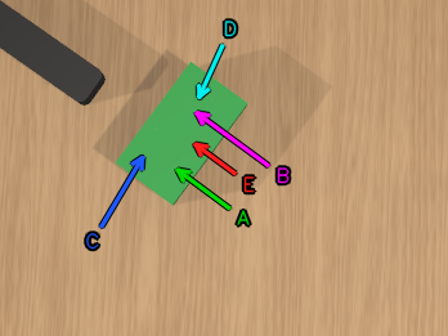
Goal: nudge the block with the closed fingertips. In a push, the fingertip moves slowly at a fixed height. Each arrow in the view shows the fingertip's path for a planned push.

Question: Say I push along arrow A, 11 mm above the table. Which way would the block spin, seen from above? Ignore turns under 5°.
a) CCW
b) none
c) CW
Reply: c
